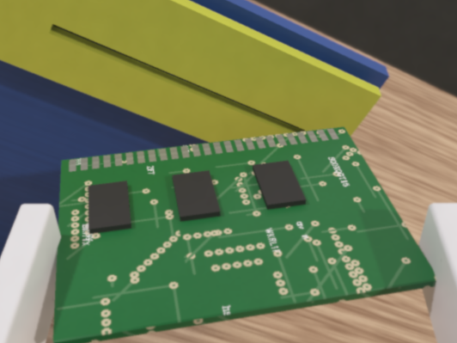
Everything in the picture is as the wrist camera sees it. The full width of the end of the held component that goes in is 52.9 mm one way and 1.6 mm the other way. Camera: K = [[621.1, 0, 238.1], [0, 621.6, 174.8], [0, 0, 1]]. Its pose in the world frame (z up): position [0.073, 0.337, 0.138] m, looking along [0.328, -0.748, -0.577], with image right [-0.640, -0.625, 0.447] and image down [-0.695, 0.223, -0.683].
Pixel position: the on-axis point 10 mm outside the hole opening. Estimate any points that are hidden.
(180, 113)
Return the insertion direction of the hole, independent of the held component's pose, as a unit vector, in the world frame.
[0.70, -0.72, 0.00]
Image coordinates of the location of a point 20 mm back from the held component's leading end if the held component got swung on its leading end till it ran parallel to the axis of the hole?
(202, 221)
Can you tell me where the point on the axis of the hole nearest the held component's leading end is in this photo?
(179, 121)
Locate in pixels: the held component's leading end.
(207, 145)
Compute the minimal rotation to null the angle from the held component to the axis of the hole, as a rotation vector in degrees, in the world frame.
[-6, -6, -9]
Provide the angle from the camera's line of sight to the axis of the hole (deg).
32.2
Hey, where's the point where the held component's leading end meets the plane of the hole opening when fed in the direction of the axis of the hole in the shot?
(210, 107)
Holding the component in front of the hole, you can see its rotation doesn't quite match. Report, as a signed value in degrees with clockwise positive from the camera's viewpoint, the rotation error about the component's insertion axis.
-26.8 degrees
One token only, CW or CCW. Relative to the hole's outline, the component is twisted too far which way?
CCW
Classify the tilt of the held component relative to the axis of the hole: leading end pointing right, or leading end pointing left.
left
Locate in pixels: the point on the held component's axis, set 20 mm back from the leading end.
(227, 214)
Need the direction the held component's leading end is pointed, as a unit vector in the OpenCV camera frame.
[-0.20, -0.59, 0.78]
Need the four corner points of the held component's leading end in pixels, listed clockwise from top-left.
(65, 159), (340, 126), (339, 133), (66, 166)
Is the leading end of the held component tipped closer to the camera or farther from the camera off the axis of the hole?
farther
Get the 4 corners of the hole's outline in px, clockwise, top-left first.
(53, 24), (304, 129), (299, 137), (49, 33)
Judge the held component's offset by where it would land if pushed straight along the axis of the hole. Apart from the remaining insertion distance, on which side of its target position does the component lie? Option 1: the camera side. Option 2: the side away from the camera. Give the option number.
2
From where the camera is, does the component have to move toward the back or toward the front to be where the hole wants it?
front
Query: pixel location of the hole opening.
(184, 84)
